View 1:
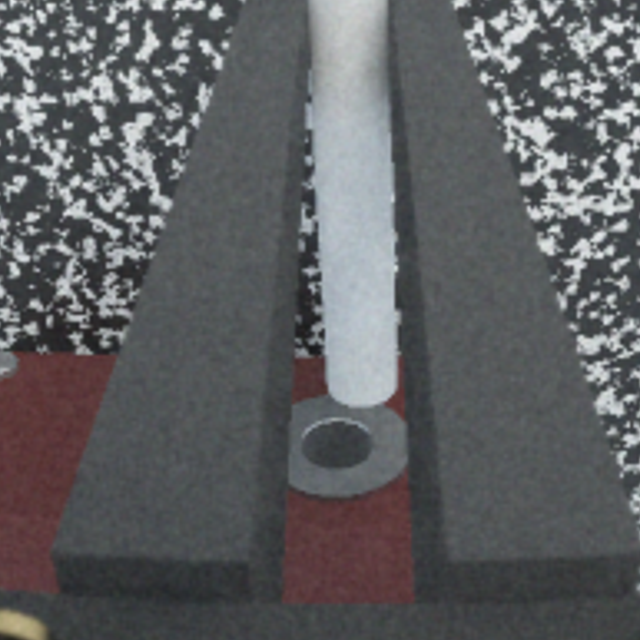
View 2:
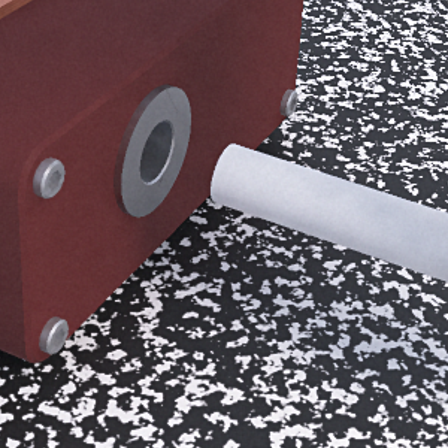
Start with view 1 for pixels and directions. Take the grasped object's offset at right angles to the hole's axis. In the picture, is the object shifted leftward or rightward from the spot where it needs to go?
It's shifted rightward.

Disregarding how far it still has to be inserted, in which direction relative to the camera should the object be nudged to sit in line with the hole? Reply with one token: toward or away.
away

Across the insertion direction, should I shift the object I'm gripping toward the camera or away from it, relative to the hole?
I should shift it away from the camera.
